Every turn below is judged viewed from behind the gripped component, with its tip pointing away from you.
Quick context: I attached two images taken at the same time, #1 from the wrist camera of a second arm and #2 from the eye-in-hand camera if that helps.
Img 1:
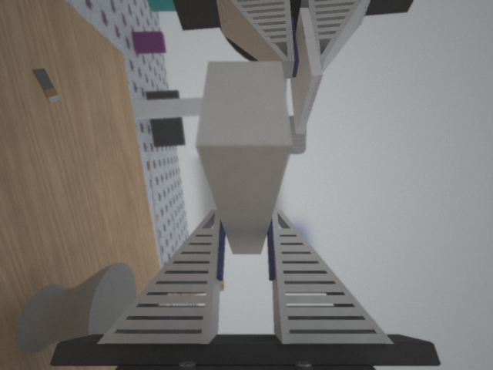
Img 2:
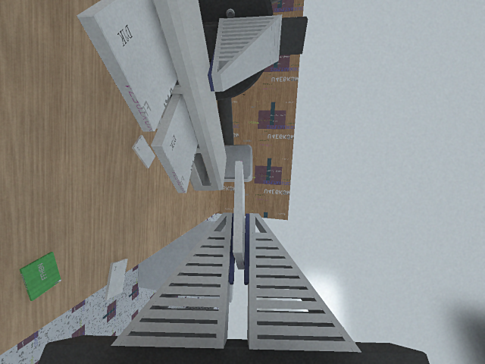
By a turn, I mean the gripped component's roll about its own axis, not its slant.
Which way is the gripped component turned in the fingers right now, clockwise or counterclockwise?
Counterclockwise
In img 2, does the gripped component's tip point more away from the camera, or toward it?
Away
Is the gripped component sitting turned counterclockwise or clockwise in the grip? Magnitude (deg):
4° counterclockwise
